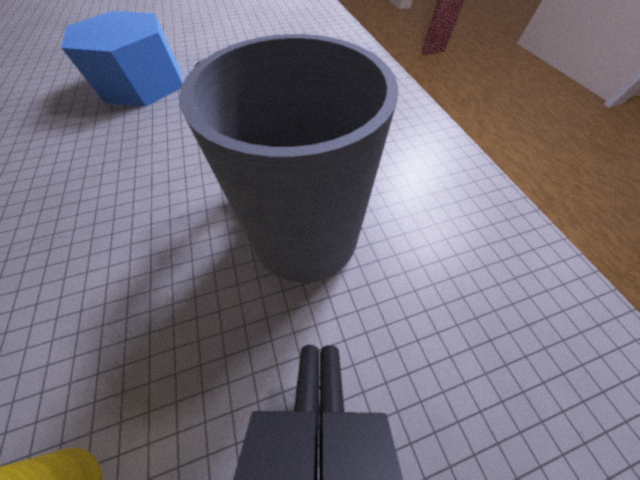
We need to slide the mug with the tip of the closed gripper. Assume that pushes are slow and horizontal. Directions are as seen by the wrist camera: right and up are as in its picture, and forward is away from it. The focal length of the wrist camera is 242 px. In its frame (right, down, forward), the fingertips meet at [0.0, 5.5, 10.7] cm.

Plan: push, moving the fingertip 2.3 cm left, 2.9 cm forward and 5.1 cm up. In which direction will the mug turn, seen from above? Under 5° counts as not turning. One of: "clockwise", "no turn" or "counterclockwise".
clockwise

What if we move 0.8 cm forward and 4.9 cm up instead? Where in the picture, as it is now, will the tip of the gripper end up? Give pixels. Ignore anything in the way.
[319, 253]
